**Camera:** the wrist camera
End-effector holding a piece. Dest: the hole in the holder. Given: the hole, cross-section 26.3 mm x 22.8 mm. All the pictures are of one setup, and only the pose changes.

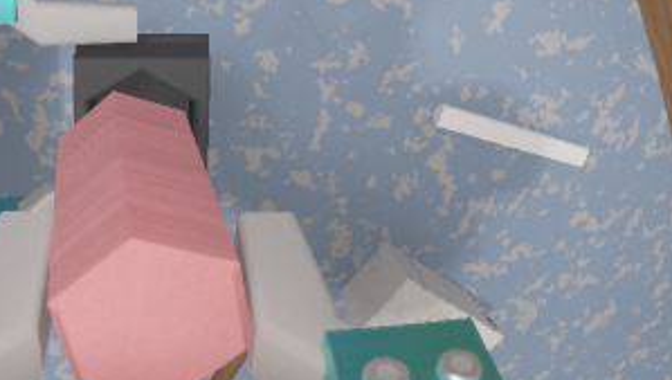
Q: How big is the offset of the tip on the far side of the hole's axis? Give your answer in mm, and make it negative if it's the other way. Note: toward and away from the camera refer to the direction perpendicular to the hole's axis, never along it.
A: -4
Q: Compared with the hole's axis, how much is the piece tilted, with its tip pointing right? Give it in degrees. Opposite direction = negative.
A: -5
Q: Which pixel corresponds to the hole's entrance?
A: (141, 132)
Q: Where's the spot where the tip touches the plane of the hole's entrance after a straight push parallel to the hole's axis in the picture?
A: (131, 114)
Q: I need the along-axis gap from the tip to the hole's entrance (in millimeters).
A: 27

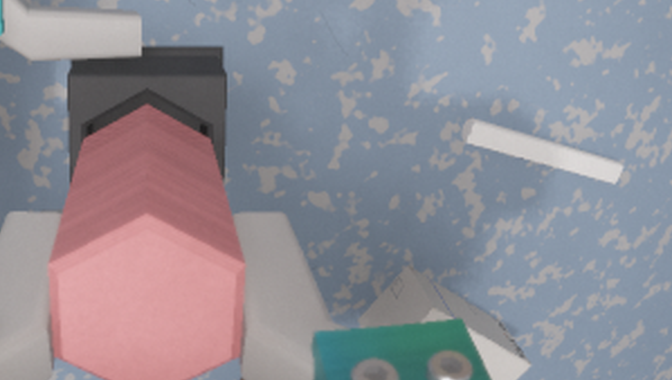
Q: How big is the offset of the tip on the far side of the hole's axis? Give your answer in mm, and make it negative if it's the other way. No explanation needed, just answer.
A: 0
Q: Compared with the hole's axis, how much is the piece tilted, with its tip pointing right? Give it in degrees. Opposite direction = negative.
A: 0
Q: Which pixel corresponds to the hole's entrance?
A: (147, 161)
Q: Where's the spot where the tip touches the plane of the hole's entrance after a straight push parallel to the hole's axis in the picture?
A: (147, 161)
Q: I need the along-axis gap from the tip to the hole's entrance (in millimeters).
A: 5

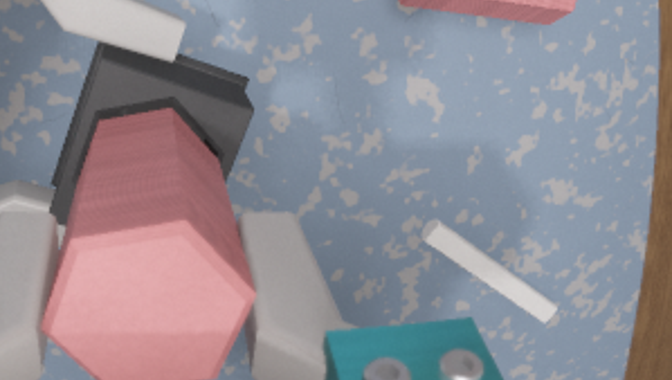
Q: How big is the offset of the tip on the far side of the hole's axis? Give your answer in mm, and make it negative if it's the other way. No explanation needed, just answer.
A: 0
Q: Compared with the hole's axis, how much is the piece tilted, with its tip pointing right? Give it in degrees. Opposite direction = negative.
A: 0
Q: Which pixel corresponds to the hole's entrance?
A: (147, 167)
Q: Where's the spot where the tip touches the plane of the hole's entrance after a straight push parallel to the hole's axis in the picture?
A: (147, 168)
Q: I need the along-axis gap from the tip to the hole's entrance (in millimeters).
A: 1
